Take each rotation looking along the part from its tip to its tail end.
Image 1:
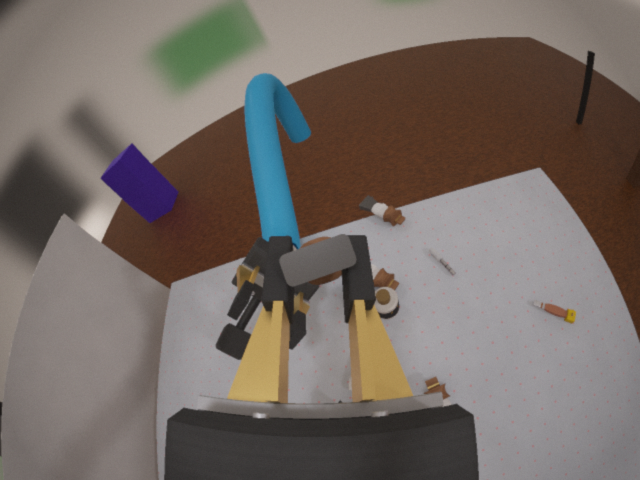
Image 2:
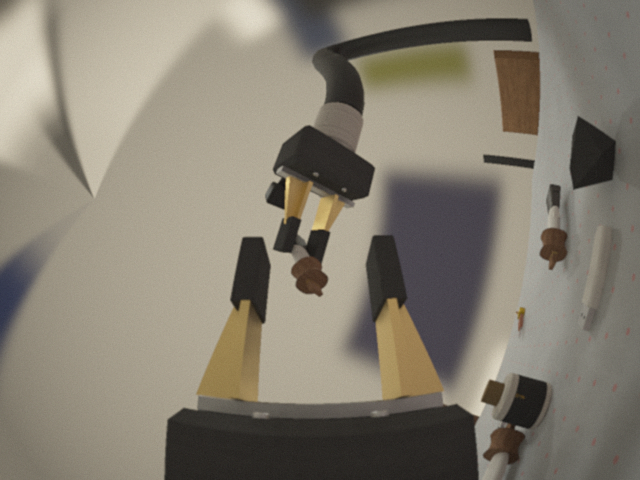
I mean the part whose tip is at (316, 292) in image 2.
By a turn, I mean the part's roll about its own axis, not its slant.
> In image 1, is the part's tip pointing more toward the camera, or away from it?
Away
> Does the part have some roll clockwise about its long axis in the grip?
Yes
